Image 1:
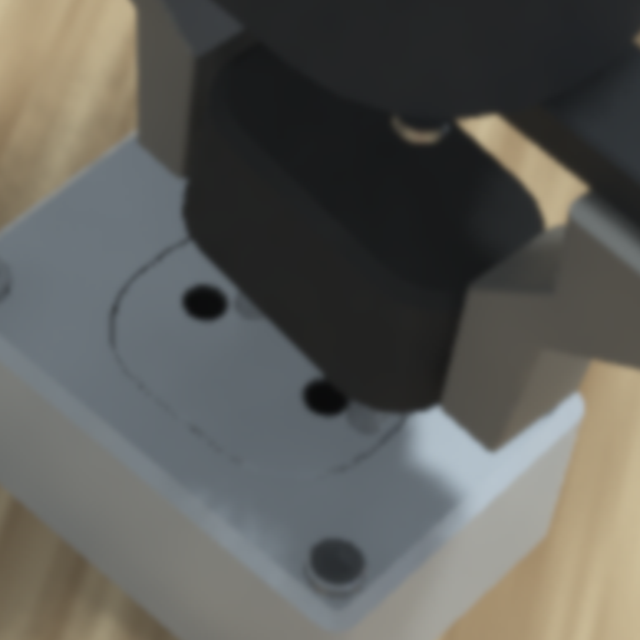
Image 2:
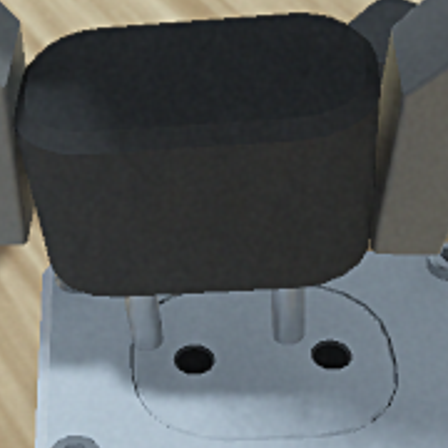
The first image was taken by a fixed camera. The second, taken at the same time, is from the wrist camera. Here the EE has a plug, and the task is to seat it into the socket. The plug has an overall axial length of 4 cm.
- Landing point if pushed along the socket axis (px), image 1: (304, 382)

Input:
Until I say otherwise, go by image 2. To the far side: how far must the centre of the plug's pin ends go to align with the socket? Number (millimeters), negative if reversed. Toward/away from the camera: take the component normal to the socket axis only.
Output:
0.7

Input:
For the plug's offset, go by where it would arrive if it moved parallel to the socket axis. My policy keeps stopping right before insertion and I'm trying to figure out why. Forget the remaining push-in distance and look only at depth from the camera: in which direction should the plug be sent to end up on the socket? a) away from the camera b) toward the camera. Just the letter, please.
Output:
a
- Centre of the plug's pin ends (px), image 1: (307, 363)

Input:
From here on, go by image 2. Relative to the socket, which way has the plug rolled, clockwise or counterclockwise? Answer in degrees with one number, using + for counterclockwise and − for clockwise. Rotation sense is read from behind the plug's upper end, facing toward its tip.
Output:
-5

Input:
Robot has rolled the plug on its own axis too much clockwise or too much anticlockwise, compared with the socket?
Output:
clockwise
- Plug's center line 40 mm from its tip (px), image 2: (193, 70)
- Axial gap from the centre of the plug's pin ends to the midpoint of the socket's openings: 3.6 mm
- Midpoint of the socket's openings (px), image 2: (263, 357)

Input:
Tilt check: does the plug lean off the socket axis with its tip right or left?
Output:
Right
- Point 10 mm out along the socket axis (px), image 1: (272, 296)
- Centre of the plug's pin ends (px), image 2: (218, 339)
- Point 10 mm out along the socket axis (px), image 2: (268, 304)
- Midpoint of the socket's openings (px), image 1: (264, 349)

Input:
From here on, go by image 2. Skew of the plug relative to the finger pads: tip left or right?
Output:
Right
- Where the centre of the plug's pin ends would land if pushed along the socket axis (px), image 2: (217, 357)
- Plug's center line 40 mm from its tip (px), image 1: (378, 155)

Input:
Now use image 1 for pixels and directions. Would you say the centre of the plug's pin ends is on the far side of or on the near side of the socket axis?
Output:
Near side

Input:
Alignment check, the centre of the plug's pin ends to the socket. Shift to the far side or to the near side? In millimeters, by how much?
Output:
Far side, 3.8 mm
